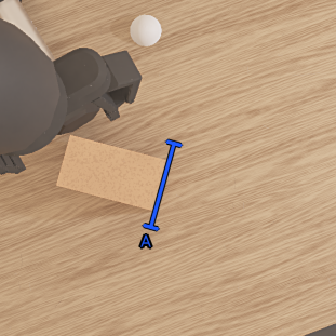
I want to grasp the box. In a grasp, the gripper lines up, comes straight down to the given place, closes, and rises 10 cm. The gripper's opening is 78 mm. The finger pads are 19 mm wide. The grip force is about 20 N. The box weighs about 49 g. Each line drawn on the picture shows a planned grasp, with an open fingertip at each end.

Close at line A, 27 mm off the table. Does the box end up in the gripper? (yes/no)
yes
